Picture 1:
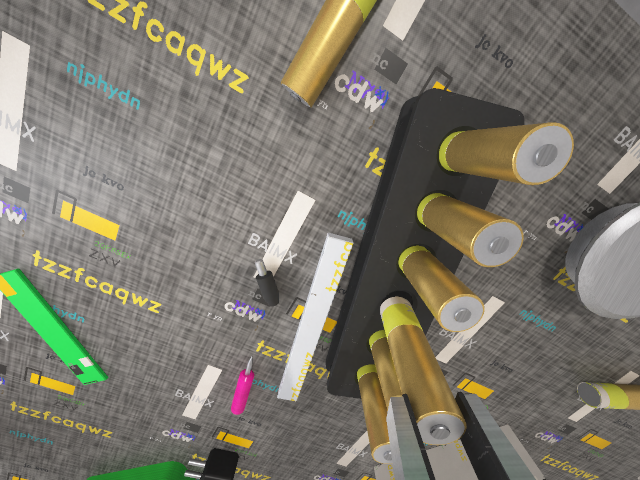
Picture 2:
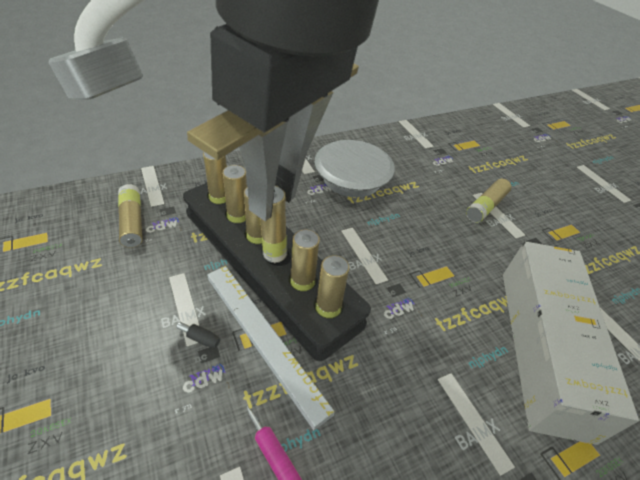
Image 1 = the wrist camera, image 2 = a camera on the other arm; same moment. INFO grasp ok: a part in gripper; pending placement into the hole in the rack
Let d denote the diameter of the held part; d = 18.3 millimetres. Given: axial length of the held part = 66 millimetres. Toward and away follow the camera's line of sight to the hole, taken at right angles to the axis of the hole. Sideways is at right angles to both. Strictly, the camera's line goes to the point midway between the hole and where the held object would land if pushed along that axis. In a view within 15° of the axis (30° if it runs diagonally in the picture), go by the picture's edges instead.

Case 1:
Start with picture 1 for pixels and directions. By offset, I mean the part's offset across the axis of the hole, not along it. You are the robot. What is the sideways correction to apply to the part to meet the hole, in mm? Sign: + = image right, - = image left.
+2.8 mm

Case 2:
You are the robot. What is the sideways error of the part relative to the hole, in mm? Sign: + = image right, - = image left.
-2.8 mm

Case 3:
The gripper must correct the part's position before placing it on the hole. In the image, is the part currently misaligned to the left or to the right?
To the left

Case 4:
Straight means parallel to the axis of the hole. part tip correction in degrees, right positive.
-4

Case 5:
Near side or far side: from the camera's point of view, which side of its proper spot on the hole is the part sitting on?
Near side

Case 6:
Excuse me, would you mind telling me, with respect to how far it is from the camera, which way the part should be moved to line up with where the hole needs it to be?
Farther from the camera

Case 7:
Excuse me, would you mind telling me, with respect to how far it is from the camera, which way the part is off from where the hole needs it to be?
Too near the camera
